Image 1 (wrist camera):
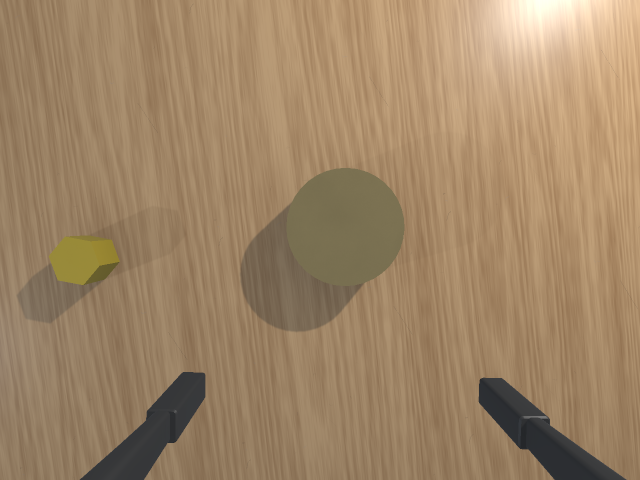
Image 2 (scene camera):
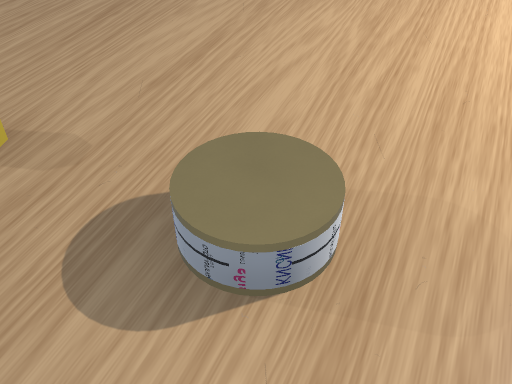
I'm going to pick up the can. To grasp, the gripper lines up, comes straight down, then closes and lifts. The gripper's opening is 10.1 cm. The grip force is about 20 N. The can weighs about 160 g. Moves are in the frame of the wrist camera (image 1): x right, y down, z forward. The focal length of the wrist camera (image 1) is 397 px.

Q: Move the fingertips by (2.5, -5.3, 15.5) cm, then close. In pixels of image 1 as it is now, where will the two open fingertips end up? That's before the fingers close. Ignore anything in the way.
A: (297, 240) and (430, 243)

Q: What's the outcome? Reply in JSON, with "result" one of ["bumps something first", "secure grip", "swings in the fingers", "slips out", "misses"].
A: {"result": "bumps something first"}
